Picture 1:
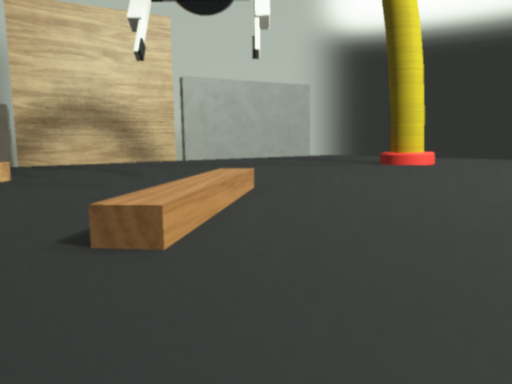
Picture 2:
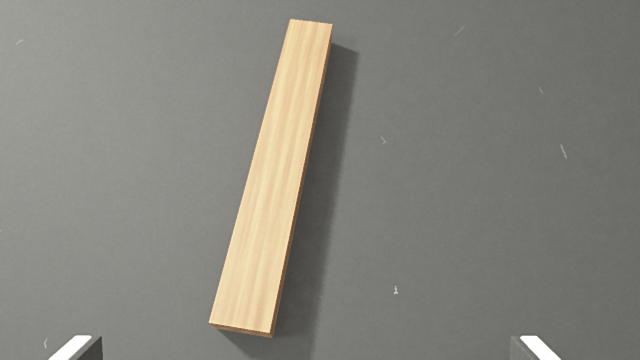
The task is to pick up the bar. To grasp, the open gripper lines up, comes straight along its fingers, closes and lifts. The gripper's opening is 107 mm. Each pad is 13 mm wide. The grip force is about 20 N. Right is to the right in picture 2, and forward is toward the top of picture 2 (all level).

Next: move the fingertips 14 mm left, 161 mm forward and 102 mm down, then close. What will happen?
The fingers miss it, and close on air.

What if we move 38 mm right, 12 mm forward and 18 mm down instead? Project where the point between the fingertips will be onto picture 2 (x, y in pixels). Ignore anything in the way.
[430, 325]

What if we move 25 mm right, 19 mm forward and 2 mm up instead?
[396, 283]

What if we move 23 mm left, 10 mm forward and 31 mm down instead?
[240, 335]
